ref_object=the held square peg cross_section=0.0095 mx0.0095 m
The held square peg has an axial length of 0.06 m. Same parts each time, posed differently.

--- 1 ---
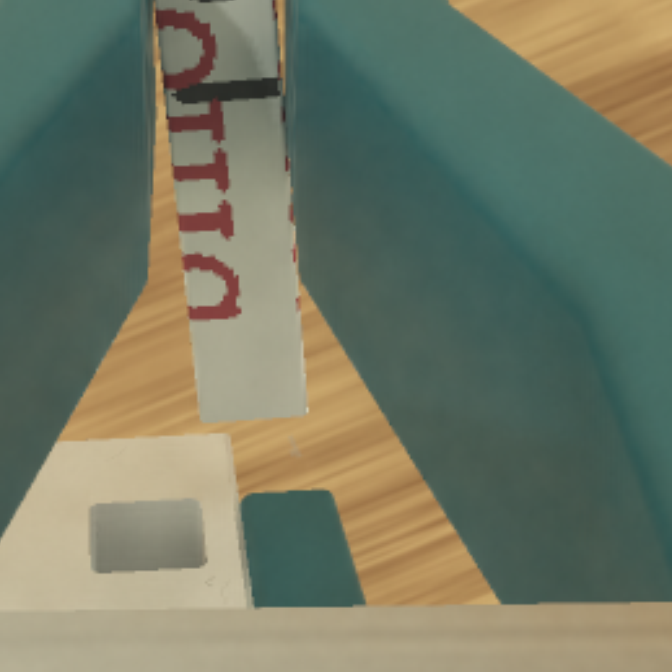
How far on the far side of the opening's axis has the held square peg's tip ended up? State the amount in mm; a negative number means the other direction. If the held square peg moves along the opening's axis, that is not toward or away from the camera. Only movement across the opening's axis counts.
5.1

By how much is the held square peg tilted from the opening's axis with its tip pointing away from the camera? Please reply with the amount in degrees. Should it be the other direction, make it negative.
4

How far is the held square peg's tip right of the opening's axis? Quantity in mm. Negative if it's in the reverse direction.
9.7

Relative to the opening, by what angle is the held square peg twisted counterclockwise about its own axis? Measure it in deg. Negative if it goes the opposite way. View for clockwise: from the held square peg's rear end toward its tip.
-4

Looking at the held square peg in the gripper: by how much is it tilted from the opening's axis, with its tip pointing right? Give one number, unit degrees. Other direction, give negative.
4

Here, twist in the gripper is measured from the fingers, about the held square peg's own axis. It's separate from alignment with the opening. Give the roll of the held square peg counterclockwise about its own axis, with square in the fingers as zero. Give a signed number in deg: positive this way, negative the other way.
0

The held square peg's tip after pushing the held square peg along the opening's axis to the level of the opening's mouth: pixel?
x=254, y=498

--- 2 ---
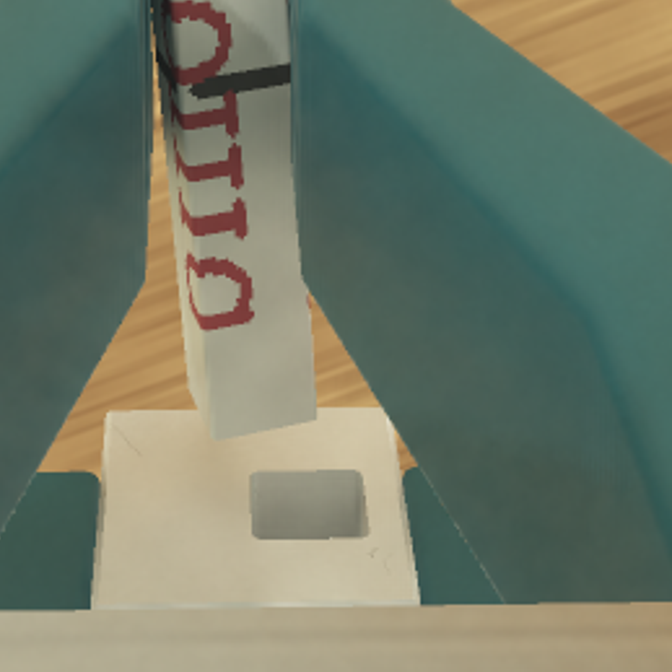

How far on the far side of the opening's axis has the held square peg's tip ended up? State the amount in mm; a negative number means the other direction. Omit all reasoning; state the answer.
2.1

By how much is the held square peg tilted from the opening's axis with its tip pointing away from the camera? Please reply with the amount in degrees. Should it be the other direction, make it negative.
0

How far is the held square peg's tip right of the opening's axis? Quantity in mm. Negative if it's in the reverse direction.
-4.9

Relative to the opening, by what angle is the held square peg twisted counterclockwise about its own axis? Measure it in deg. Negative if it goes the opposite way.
14

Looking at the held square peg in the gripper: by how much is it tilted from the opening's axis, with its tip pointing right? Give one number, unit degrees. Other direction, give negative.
4

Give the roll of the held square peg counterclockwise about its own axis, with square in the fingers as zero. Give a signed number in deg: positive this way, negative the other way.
14

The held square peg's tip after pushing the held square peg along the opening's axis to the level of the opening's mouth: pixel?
x=253, y=489

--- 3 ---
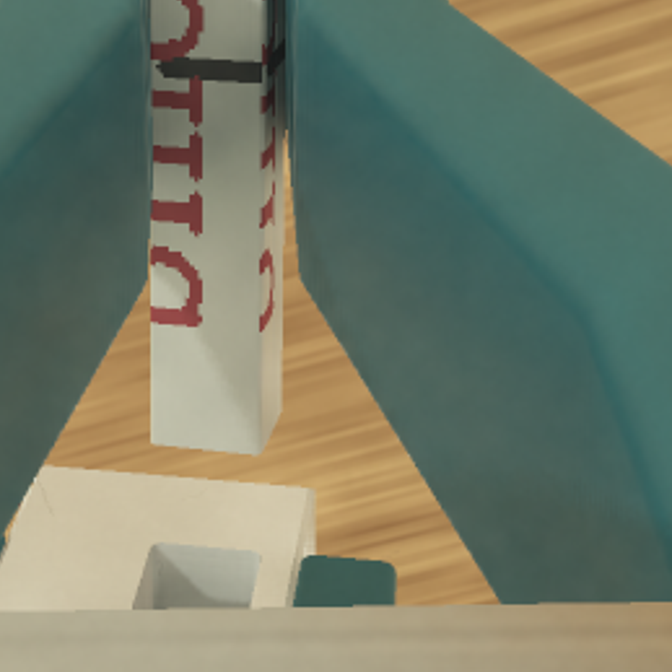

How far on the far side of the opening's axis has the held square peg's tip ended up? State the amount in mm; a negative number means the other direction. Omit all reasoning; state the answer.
-0.5

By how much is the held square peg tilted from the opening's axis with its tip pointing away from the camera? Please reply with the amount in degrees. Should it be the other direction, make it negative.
-9

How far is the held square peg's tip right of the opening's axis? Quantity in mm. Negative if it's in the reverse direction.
2.0

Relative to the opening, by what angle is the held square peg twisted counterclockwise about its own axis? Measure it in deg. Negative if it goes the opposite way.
-3

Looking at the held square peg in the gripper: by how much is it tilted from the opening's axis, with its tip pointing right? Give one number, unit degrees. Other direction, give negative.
-1

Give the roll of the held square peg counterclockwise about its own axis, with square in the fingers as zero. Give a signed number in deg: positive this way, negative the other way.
-13

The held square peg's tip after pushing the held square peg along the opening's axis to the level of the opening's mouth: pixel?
x=220, y=585

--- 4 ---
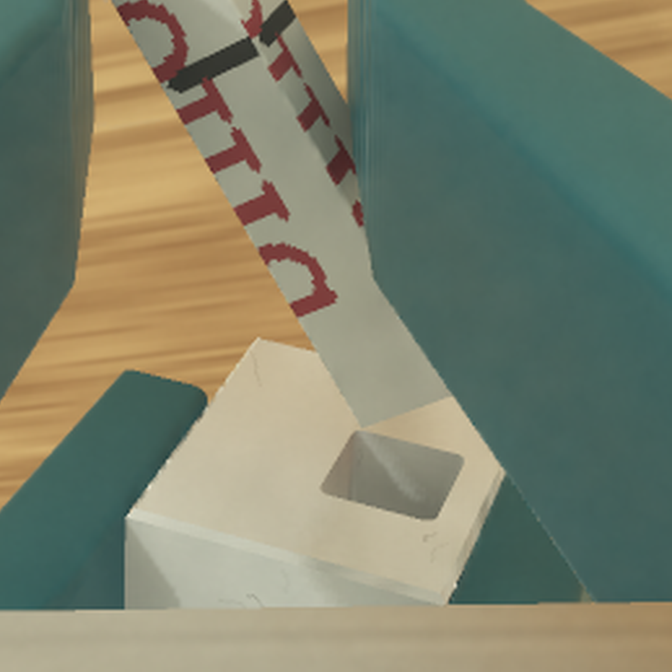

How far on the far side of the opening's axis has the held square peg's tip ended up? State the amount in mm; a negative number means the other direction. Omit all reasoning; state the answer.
0.3

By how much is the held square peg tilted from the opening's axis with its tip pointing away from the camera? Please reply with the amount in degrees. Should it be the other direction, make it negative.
-10

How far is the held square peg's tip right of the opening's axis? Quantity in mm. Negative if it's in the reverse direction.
1.7

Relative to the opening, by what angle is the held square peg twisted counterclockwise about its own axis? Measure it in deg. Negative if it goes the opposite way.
3

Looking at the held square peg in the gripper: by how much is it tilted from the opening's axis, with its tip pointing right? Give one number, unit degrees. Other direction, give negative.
33

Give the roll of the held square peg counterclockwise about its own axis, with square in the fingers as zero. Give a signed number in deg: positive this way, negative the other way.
-22

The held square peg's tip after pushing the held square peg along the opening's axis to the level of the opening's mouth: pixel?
x=414, y=474

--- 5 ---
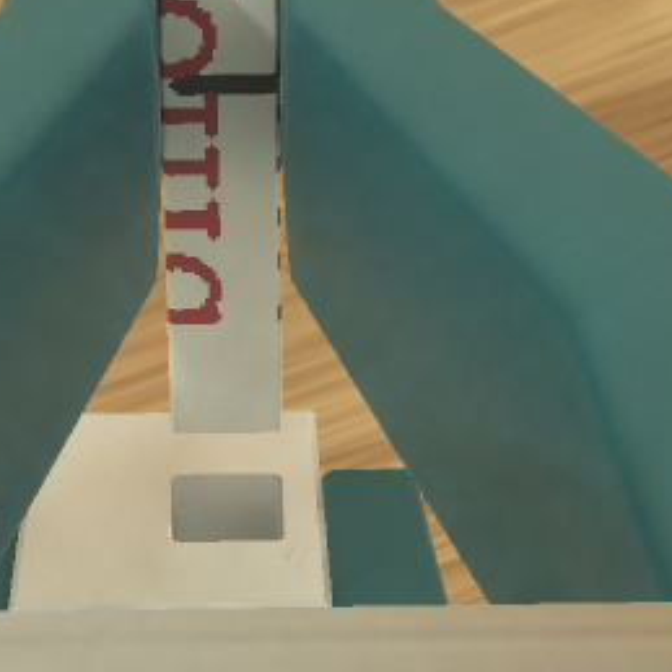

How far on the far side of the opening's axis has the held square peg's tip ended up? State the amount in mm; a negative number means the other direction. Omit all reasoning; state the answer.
0.0

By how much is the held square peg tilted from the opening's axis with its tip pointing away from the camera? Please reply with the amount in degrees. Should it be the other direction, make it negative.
0

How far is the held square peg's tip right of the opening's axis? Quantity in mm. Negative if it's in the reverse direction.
0.0

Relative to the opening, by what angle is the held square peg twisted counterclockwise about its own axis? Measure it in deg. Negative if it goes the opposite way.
0

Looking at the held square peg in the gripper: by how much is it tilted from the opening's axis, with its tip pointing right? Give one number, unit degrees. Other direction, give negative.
0

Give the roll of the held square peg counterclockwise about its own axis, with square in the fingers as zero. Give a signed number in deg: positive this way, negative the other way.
0

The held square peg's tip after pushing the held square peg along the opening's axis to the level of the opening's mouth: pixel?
x=227, y=506

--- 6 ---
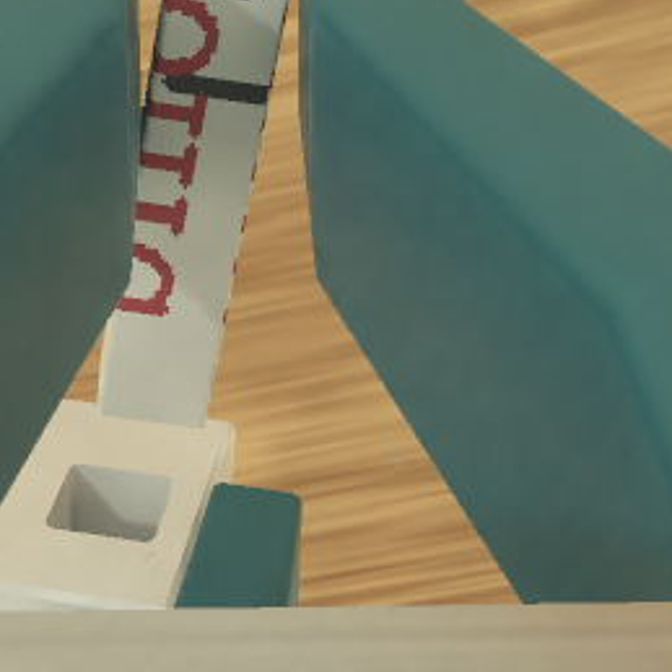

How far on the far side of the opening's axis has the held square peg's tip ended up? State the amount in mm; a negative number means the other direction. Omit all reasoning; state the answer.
-2.6

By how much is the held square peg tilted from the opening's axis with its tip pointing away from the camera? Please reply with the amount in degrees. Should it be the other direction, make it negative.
2

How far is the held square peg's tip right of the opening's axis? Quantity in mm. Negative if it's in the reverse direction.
3.5

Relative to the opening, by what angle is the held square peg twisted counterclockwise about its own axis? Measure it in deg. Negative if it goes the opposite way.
11

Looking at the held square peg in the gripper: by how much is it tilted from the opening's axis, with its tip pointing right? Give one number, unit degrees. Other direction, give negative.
-8

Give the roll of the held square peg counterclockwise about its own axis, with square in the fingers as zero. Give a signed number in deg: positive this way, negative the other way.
0

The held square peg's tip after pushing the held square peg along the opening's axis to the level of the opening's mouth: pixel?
x=149, y=519
